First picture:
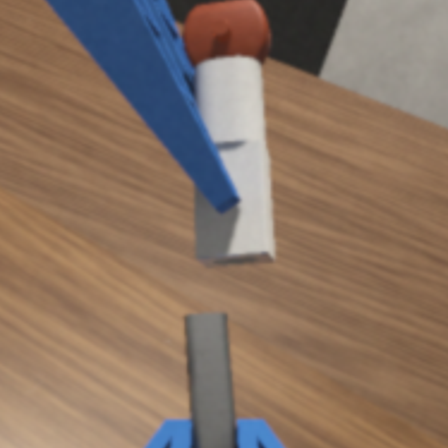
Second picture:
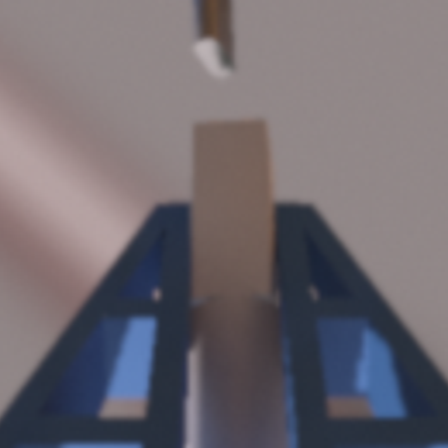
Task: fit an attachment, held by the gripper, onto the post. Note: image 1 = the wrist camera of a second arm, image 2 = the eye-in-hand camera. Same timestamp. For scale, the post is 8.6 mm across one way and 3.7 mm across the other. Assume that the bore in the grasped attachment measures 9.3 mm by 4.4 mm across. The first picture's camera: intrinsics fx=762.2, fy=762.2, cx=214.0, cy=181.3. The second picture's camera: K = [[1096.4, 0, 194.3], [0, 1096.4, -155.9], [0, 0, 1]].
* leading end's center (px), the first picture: [235, 261]
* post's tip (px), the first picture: [205, 314]
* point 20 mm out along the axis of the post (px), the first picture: [198, 219]
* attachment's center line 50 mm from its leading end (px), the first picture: [226, 42]
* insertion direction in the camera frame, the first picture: [0.08, 0.93, -0.36]
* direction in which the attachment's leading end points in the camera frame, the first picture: [0.03, 0.95, -0.31]
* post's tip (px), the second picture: [215, 58]
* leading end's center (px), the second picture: [234, 149]
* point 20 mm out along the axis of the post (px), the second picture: [219, 182]
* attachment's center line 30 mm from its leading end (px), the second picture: [237, 375]
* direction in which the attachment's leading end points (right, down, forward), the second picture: [0.02, -0.68, 0.73]
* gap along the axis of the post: 11 mm
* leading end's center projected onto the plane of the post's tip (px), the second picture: [231, 87]
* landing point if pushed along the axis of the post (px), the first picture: [240, 312]

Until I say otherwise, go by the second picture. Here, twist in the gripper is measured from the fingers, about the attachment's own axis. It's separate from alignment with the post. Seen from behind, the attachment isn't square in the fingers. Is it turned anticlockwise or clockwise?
anticlockwise

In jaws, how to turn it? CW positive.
+5°

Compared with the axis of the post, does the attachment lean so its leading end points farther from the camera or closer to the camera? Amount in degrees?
closer, 3°

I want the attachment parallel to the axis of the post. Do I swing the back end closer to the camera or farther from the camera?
closer

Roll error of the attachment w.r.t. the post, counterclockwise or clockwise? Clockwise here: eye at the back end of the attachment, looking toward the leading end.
clockwise

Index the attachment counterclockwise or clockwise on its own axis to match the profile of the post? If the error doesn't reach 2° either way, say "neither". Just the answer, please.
counterclockwise

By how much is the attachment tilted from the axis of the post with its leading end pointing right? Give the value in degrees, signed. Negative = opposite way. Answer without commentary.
2

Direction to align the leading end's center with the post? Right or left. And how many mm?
left, 2 mm

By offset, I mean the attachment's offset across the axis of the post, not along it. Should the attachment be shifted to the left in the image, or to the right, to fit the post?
It should be shifted to the left.

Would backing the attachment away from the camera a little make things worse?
Yes

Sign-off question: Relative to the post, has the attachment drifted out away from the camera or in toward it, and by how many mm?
Out away from the camera, 7 mm

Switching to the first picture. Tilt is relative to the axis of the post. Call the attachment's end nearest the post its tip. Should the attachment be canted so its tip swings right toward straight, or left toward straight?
Right

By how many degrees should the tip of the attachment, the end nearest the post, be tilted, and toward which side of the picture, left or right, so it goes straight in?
3° to the right
